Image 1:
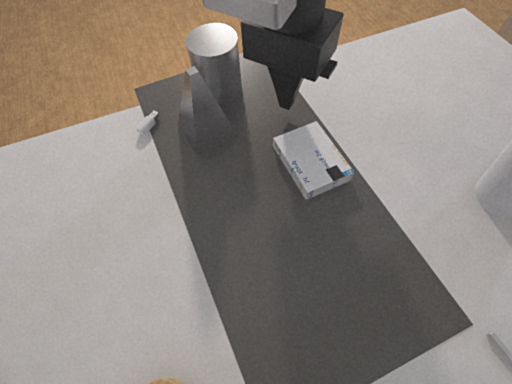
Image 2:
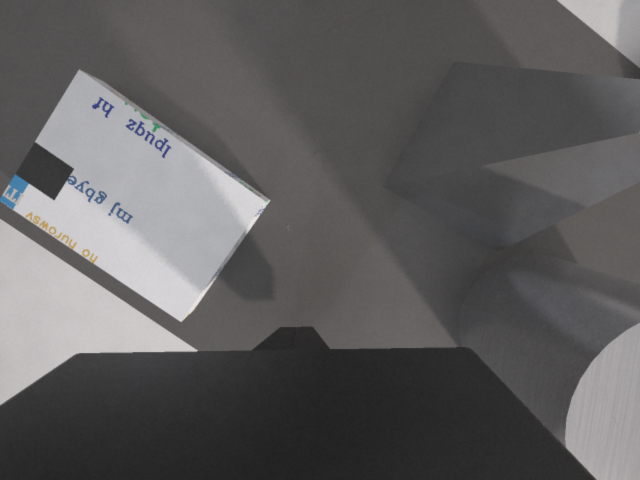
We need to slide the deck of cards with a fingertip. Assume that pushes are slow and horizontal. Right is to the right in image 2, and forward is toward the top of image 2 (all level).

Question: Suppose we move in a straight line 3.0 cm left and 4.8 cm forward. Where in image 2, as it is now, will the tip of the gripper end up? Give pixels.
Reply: (219, 224)

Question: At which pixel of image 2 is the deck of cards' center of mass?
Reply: (141, 200)

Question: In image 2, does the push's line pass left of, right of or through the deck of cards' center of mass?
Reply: Right of it

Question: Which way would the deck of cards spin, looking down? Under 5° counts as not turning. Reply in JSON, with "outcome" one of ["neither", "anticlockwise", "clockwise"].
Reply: {"outcome": "anticlockwise"}

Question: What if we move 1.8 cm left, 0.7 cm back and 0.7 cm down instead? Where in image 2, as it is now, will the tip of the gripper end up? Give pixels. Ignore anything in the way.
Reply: (256, 350)

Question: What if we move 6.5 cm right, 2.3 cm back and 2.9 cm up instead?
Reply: (482, 436)

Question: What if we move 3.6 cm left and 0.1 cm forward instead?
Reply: (209, 338)

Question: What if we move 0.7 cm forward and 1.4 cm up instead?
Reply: (294, 338)
